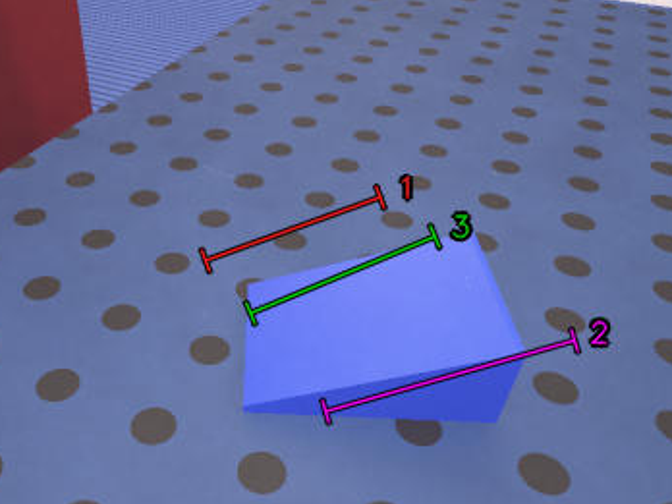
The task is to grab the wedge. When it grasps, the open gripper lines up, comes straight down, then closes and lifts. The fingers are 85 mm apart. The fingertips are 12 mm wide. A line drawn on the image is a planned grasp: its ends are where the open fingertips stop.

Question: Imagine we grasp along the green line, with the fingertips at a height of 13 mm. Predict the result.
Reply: It slips out of the fingers as they lift.
